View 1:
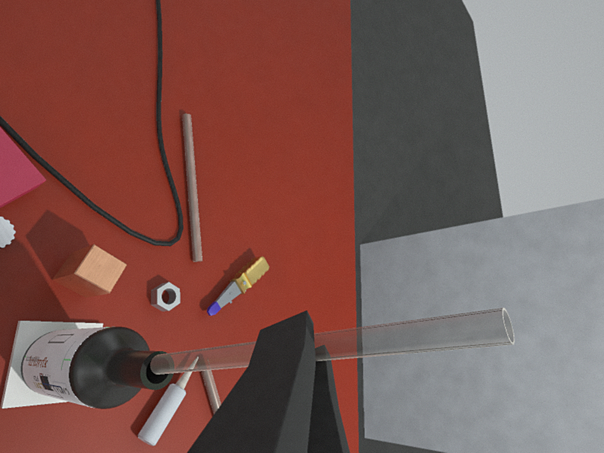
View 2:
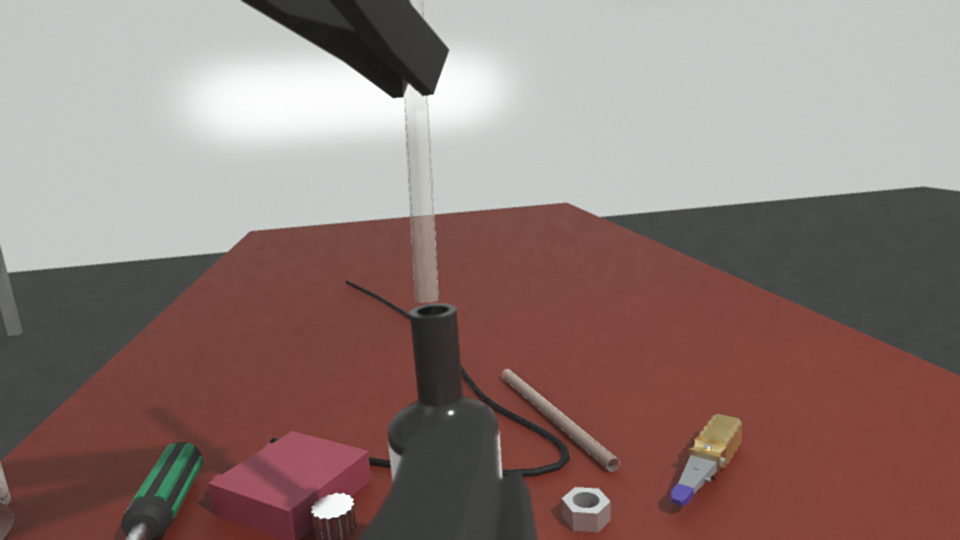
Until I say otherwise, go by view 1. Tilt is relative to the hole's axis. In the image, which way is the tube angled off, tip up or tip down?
Tip down
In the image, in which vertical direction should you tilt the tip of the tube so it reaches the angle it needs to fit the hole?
Up
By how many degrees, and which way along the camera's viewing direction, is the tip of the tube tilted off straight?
2° toward the camera
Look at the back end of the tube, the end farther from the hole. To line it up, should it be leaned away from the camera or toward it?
Toward it
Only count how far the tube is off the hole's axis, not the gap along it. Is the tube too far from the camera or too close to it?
Too close to the camera, by 1.8 mm.
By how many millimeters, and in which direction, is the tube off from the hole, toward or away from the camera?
1.8 mm toward the camera
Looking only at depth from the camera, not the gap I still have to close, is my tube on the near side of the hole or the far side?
It's on the near side.
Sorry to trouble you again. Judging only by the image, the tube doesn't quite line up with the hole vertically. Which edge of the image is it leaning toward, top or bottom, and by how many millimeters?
Top, 2.3 mm
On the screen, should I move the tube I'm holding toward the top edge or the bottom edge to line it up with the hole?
bottom
